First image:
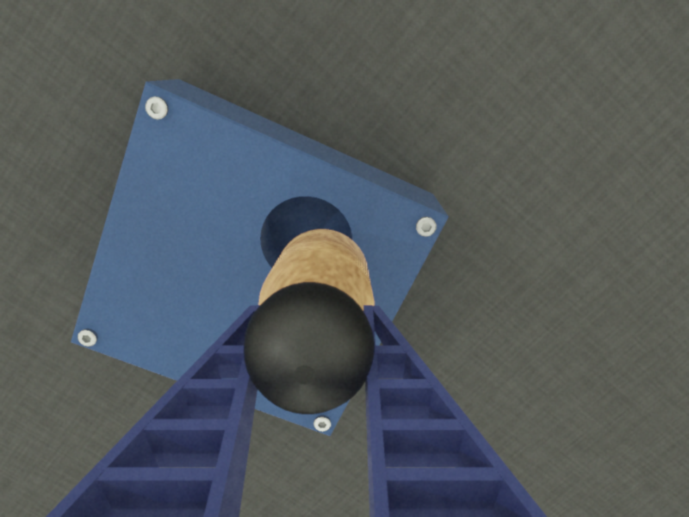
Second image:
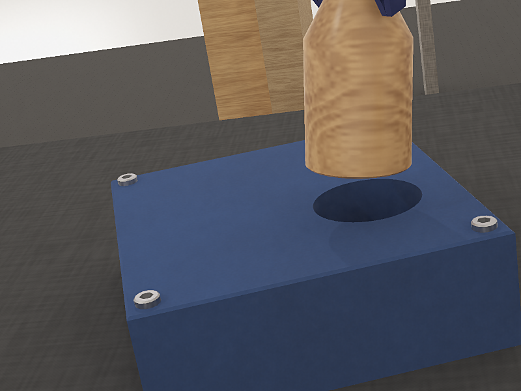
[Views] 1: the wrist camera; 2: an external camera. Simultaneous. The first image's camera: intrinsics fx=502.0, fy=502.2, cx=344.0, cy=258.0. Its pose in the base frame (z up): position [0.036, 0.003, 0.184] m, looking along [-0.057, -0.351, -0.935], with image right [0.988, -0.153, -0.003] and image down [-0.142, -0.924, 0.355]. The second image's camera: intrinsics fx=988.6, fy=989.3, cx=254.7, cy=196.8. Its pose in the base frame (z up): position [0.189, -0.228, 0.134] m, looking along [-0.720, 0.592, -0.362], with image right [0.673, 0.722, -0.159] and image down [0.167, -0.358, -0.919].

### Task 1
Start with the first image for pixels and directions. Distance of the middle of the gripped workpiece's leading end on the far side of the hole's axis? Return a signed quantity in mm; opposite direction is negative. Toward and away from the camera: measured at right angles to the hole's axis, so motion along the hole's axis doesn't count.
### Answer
4.7
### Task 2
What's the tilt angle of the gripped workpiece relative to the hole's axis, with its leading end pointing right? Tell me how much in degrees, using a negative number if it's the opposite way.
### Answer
1.4
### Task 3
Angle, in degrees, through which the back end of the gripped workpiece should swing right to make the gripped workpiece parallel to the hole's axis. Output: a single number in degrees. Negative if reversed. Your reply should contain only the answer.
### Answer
1.4
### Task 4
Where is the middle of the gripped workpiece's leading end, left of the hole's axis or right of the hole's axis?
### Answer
right
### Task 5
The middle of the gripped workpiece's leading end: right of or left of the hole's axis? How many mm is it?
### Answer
right, 6.6 mm
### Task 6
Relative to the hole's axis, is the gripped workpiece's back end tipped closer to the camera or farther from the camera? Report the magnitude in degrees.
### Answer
closer, 8.6°
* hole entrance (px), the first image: [306, 241]
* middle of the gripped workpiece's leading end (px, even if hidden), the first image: [322, 273]
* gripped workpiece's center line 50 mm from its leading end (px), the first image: [312, 332]
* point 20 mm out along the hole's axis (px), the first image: [301, 264]
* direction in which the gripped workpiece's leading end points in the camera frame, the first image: [0.00, -0.21, 0.98]
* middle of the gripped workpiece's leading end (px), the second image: [358, 164]
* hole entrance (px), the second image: [367, 199]
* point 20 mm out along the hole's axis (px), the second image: [358, 130]
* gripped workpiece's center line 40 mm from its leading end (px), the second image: [357, 9]
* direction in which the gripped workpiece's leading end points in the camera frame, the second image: [0.03, 0.96, 0.29]
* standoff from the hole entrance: 13.3 mm
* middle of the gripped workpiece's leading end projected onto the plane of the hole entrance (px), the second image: [364, 211]
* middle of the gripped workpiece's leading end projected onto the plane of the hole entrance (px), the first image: [324, 258]
